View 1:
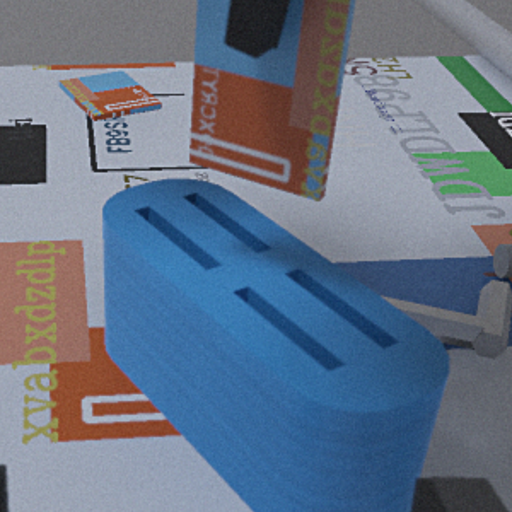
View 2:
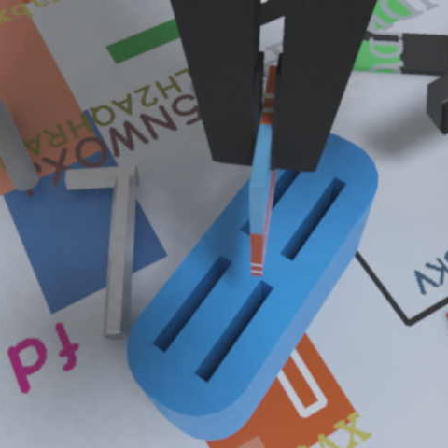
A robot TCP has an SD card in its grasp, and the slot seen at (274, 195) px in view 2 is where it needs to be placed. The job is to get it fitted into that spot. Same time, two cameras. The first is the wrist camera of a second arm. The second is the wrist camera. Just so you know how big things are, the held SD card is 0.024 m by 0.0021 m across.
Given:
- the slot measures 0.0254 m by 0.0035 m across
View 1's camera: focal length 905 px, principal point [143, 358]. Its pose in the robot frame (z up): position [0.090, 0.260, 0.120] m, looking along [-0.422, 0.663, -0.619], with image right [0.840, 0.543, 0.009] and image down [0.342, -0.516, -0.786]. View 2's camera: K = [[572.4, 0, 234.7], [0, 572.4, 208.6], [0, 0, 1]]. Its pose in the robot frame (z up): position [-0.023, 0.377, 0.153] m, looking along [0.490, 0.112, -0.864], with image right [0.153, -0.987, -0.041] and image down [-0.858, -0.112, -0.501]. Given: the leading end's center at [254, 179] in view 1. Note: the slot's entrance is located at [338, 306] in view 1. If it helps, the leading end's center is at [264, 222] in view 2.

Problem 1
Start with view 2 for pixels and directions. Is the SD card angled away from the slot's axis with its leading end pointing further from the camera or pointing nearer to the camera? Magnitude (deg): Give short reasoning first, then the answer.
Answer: If it were straight, the SD card would be seen about 29° from end-on
It's seen about 29° from end-on
Its top leans 29 - 29 = 0°
So: 0°
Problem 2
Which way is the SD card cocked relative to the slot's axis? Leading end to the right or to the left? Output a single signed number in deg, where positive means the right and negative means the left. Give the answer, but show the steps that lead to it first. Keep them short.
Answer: Leading end at [264, 222]
30 mm back along its center line: [266, 129]
If it were straight, that would be at [264, 130]
The difference has a component of 1.4 px to the right
At about 6.36 px/mm, that's 1.4 / 6.36 = 0.2 mm
Its top leans asin(0.2 / 30) = 0° that way
So: 0
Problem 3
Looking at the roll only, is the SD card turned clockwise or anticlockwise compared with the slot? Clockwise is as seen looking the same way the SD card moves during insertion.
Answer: anticlockwise
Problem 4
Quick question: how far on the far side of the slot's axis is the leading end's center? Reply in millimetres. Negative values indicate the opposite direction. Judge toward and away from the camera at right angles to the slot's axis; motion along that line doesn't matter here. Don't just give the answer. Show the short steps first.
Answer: View 2: leading end at [264, 222], slot at [274, 195]
View 1: leading end at [254, 179], slot at [338, 306]
Let g be the gap along the axis, d the offset away from view 2's camera, and s the offset to the right in view 2
s ≈ -2.1 mm
In view 2 it looks -5.6 mm out along the axis: 0.52 g + 0.85 d + 0.01 s = -5.6
In view 1 it looks 18.4 mm out along the axis: 0.83 g - 0.11 d - 0.55 s = 18.4
Solving: g = 18.4 mm, d = -17.8 mm
So: -17.8
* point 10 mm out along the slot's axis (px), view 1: [347, 255]
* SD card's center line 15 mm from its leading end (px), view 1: [263, 92]
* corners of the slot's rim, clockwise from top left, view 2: [295, 156], [307, 162], [251, 237], [239, 230]
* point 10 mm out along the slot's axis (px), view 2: [275, 172]
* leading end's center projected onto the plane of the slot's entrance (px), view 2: [264, 260]
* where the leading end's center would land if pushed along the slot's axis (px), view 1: [246, 273]
